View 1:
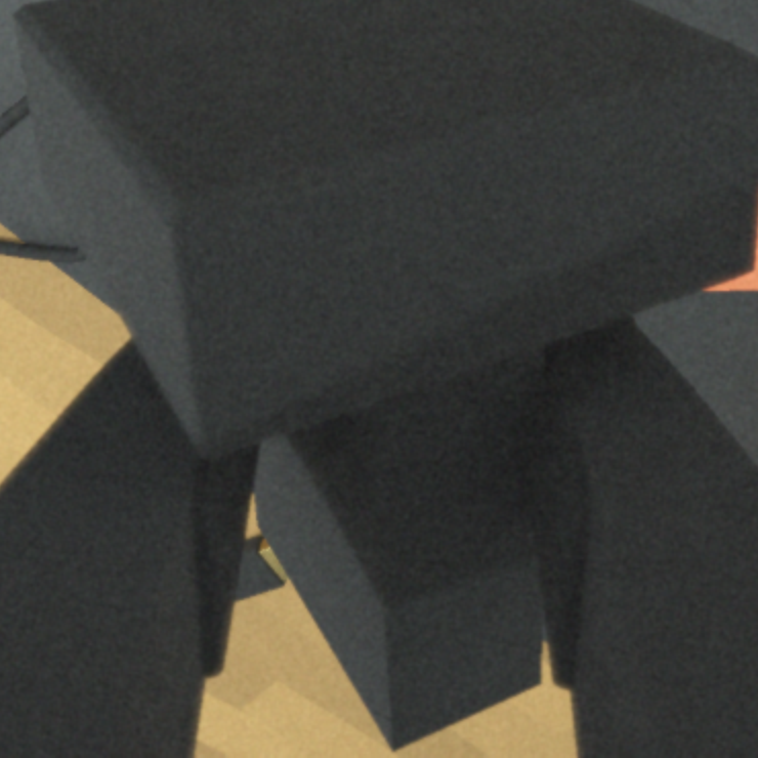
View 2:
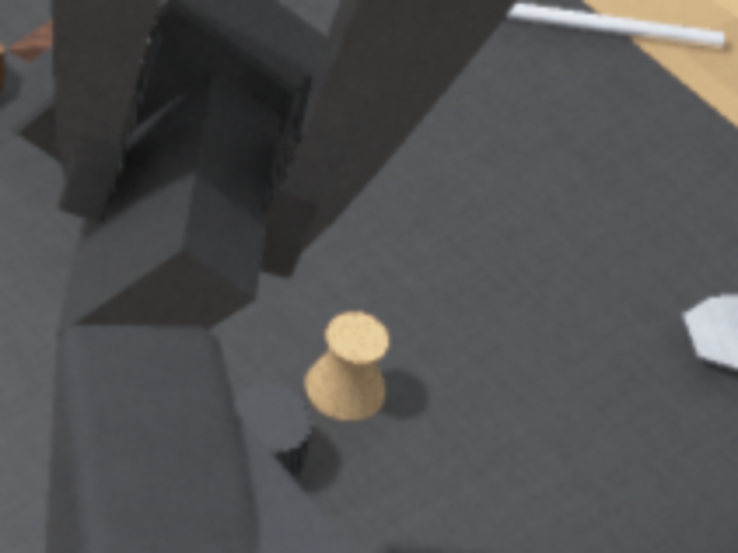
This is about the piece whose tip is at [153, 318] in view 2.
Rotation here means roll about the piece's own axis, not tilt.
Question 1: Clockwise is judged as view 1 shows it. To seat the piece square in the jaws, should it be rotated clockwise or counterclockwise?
clockwise

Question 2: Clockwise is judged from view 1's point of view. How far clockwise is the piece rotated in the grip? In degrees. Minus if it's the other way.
-28

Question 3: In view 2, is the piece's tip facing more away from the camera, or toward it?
toward

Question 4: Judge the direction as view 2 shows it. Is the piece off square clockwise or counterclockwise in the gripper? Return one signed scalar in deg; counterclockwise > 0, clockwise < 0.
-28
